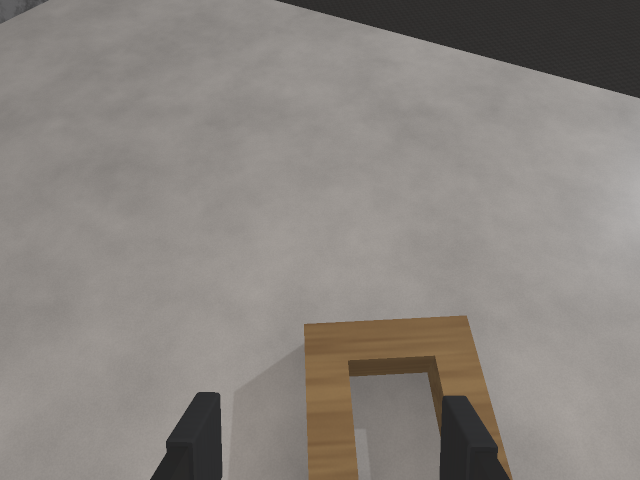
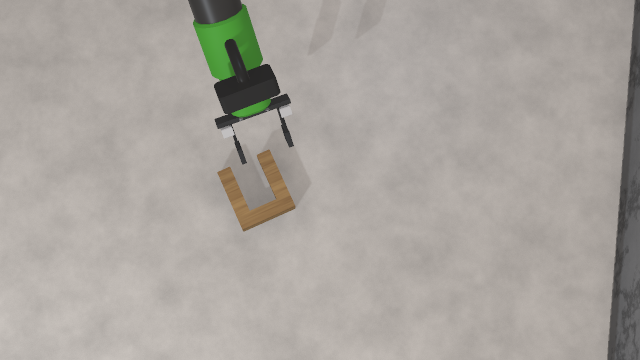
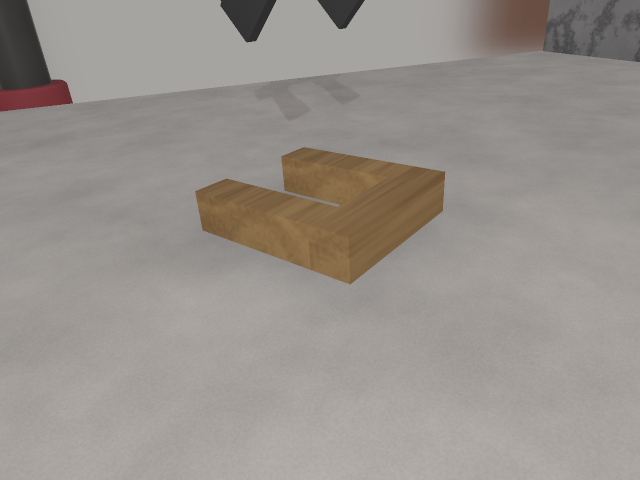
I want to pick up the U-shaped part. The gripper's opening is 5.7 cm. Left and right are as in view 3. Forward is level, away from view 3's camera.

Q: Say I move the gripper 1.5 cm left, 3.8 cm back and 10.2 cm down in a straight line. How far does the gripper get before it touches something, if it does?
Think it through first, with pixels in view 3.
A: Path of the gripper's tip: (312, 15) to (295, 244)
Height above the table: 8.8 cm to -1.3 cm
After 6.6 cm, a finger hits the U-shaped part at (331, 153).
Answer: About 6.6 cm
